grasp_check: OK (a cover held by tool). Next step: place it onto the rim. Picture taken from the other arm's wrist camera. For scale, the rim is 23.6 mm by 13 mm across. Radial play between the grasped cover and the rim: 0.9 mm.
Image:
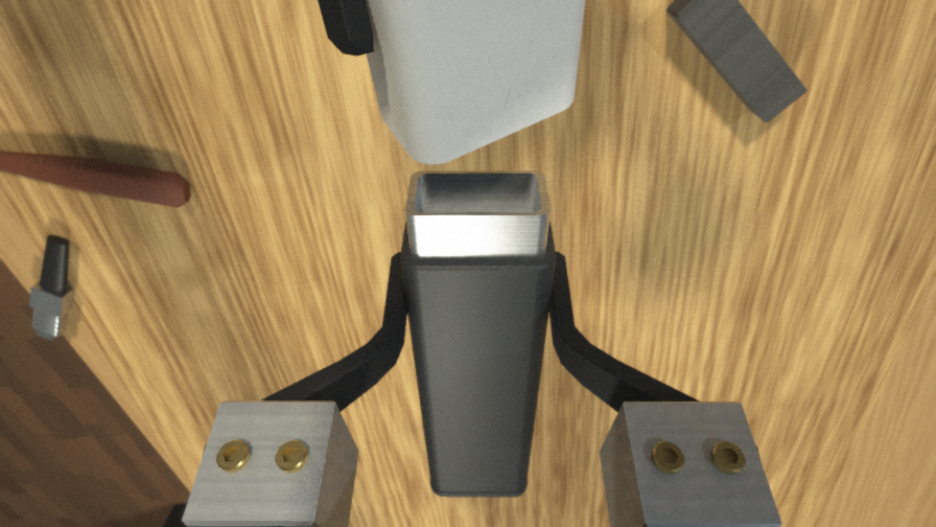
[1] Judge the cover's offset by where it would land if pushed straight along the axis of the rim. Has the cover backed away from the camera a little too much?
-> Yes

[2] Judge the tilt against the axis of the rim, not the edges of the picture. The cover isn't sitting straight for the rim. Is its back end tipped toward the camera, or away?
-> Toward

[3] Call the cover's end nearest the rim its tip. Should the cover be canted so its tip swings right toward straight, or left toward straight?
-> Left

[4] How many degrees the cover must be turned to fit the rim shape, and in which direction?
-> 30° clockwise

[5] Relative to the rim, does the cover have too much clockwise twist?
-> No.
